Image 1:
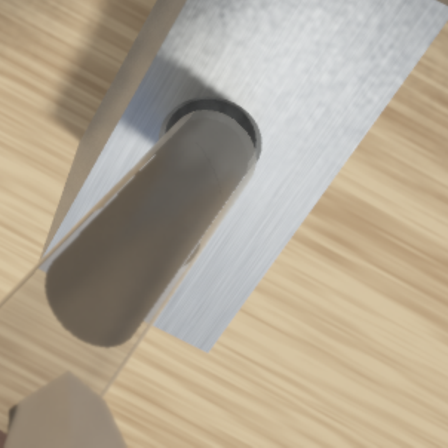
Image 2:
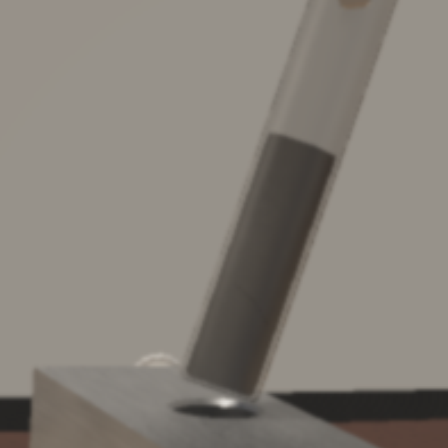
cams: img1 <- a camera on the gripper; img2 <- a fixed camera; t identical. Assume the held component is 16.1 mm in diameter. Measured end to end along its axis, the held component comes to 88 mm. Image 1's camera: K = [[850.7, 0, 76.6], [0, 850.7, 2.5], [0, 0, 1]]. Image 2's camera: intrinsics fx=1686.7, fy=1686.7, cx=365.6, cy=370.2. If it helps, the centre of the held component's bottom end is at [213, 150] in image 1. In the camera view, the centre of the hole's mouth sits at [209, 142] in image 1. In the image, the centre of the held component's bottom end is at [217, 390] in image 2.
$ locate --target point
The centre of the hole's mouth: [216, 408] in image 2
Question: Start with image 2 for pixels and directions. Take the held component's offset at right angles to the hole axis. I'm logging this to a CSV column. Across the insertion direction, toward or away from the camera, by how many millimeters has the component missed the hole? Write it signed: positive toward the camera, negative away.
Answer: 0.9

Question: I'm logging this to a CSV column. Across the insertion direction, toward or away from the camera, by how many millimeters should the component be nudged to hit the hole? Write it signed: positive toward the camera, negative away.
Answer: -0.9

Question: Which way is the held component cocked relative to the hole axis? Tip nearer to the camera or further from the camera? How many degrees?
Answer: nearer, 9.4°

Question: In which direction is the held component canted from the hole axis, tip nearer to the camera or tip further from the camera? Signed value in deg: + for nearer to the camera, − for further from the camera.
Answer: 9.4

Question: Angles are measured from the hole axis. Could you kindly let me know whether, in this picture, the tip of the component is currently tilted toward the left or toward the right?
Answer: The tip is tilted toward the left.

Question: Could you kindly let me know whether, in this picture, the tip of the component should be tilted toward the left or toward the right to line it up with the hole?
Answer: The tip should be tilted toward the right.
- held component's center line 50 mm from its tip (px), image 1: [88, 302]
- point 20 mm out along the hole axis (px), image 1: [205, 205]
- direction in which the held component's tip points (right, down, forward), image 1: [0.46, -0.24, 0.86]
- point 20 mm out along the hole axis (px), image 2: [223, 304]
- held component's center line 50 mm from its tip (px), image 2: [303, 142]
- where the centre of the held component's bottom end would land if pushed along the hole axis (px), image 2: [215, 409]
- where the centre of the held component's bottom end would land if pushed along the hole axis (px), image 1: [214, 140]
